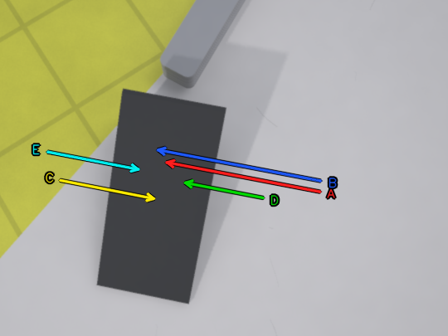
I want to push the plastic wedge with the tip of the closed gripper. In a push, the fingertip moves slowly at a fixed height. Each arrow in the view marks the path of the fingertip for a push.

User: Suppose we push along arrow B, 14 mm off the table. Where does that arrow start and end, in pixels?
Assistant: From (320, 180) to (158, 149)

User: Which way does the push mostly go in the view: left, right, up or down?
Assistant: left

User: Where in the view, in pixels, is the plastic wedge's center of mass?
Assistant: (164, 177)

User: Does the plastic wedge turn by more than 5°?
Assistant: Yes
